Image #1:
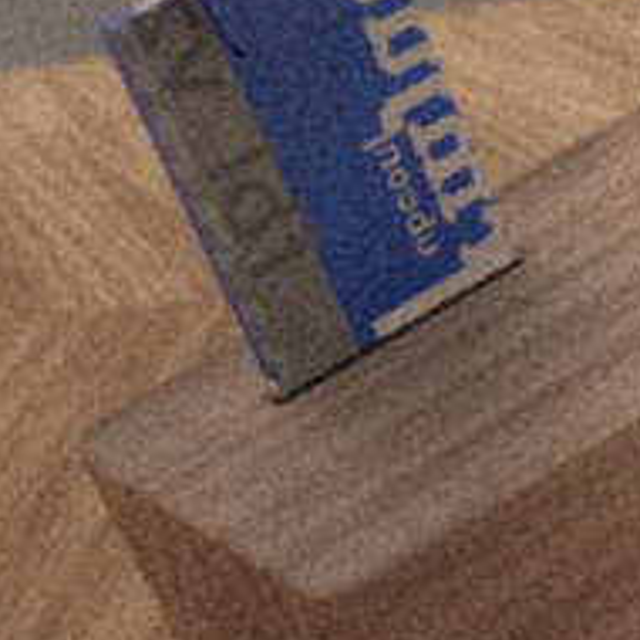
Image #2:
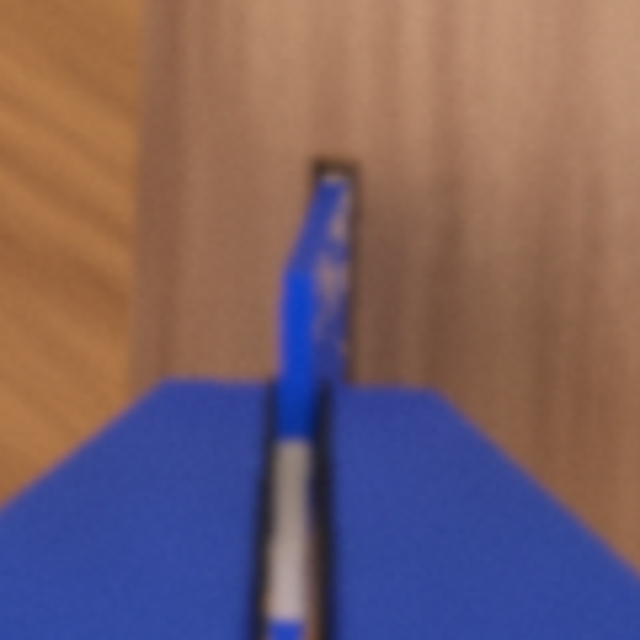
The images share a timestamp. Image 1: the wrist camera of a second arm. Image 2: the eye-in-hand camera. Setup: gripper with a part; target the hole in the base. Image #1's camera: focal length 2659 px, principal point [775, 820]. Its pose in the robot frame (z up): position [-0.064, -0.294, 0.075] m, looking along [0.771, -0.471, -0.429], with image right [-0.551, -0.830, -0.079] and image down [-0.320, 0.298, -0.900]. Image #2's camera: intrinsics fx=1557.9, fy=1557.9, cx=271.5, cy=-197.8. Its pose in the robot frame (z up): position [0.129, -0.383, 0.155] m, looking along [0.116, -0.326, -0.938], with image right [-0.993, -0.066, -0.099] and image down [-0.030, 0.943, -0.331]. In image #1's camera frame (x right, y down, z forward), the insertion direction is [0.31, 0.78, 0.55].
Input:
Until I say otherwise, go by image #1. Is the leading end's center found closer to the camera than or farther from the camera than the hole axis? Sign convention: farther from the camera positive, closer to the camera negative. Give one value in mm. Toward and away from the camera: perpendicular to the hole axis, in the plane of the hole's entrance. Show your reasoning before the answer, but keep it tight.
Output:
Image #1: leading end at [397, 325], hole at [401, 324]
Image #2: leading end at [331, 323], hole at [329, 317]
Let g be the gap along the axis, d the offset away from image #1's camera, and s the offset to the right in image #1
s ≈ -0.3 mm
In image #1 it looks 0.0 mm out along the axis: 0.94 g + 0.35 d = 0.0
In image #2 it looks 0.3 mm across the axis (right is positive): -0.99 d + 0.1 s = 0.3
Solving: g = 0.1 mm, d = -0.3 mm
So: -0.3
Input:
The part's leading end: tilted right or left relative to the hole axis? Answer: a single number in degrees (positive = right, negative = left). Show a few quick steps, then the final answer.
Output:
Leading end at [397, 325]
20 mm back along its center line: [298, 102]
If it were straight, that would be at [298, 103]
The difference has a component of 0.2 px right
At about 12.62 px/mm, that's 0.2 / 12.62 = 0.0 mm
Its back end leans asin(0.0 / 20) = 0° that way
So: 0
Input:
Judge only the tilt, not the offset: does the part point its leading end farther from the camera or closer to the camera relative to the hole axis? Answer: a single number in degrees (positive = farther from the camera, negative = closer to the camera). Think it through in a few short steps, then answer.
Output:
Leading end at [397, 325]
20 mm back along its center line: [298, 102]
If it were straight, that would be at [298, 103]
The difference has a component of 0.1 px farther from the camera
At about 3.56 px/mm, that's 0.1 / 3.56 = 0.0 mm
Its back end leans asin(0.0 / 20) = 0° that way
So: 0
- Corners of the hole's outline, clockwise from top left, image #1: [267, 394], [513, 249], [531, 255], [283, 402]
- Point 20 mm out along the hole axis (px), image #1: [302, 102]
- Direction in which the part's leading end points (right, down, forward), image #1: [0.31, 0.78, 0.55]
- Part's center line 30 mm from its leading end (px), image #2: [295, 457]
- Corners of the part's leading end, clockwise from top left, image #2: [323, 175], [349, 177], [339, 472], [314, 470]
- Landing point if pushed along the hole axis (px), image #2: [331, 322]
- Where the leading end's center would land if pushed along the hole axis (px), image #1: [397, 326]
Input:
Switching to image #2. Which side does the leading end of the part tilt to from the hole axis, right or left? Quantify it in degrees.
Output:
0°
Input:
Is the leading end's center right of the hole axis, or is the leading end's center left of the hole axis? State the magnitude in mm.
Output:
Right, 0.3 mm
